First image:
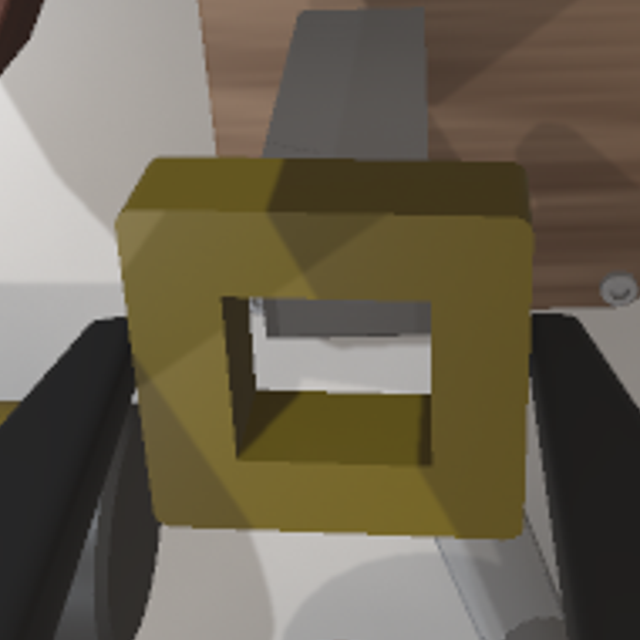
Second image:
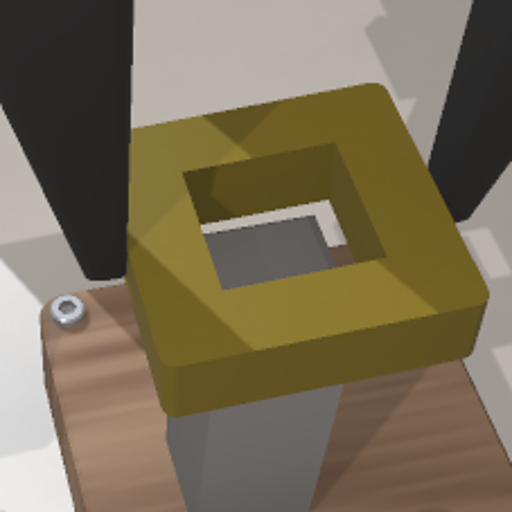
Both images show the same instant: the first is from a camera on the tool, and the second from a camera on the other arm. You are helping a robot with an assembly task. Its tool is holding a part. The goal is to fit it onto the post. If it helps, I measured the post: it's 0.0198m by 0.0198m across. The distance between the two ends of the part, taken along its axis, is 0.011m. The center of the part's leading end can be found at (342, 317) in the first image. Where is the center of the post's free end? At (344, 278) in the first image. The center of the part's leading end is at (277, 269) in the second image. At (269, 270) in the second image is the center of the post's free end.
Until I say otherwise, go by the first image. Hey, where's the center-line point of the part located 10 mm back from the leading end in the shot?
(330, 377)
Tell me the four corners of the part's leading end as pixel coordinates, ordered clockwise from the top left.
(145, 154), (528, 160), (519, 464), (181, 452)
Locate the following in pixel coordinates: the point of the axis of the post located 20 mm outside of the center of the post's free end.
(332, 405)
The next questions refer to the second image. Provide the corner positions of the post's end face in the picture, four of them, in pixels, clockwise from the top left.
(198, 236), (307, 217), (344, 304), (229, 325)
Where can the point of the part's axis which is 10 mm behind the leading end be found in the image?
(280, 218)
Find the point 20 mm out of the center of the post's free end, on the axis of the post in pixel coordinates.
(286, 168)
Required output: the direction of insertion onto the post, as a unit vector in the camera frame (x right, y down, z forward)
[0.02, 0.57, 0.82]
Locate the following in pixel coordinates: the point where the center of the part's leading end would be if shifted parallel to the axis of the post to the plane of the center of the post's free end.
(274, 285)
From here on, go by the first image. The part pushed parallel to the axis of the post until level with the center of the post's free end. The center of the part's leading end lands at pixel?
(344, 298)
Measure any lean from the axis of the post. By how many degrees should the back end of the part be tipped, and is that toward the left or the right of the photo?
3°, toward the right.
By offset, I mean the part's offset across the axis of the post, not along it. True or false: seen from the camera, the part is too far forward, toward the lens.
False
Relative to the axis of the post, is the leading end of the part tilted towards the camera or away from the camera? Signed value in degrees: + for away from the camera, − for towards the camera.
+1
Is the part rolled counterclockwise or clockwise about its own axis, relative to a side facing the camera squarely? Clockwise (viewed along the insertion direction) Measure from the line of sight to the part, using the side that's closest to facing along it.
Counterclockwise
